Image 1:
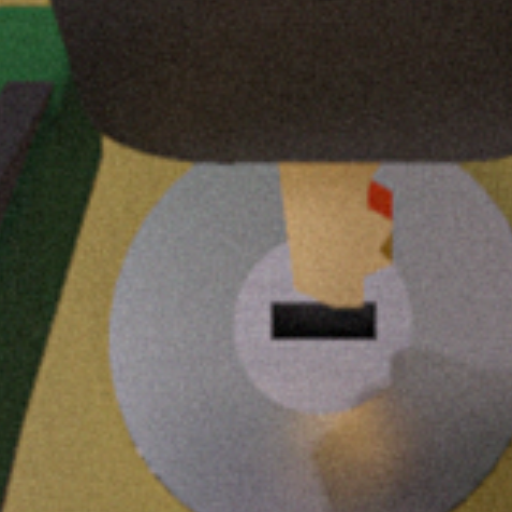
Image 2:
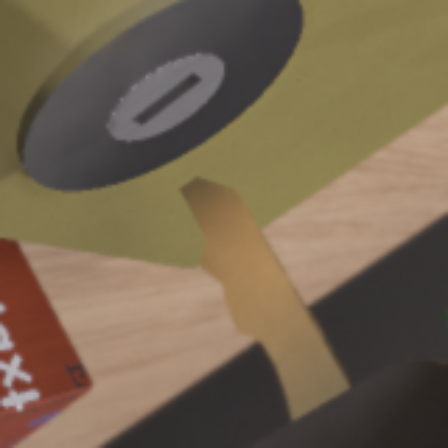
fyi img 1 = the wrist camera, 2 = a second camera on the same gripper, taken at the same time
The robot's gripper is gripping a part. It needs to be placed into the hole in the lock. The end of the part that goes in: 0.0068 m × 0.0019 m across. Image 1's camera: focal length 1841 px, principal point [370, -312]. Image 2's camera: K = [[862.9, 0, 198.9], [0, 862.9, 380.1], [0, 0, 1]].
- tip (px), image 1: [347, 291]
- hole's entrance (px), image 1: [323, 321]
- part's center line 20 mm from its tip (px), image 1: [339, 171]
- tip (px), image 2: [191, 184]
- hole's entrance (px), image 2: [166, 99]
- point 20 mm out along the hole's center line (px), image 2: [267, 274]
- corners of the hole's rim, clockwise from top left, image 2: [130, 119], [192, 72], [202, 79], [142, 125]
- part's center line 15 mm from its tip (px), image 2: [269, 317]
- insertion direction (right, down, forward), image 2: [-0.48, -0.87, 0.13]
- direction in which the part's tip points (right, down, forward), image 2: [-0.49, -0.86, 0.12]
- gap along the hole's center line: 8.7 mm
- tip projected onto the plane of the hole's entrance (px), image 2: [148, 109]
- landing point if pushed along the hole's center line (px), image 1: [349, 333]
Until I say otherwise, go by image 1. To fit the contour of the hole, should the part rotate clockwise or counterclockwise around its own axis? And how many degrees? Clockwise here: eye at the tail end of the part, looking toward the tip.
0°
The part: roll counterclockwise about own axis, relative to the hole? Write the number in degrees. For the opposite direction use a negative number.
0
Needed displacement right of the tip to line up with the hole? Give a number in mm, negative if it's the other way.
-1.8
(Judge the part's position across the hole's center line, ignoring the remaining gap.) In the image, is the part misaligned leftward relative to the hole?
No
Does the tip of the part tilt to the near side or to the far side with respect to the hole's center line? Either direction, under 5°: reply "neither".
neither
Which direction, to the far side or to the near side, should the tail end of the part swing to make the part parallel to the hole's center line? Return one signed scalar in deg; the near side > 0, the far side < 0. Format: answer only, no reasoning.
1
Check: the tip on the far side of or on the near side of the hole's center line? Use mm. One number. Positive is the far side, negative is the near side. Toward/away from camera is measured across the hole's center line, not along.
-1.0
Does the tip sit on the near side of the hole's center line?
yes
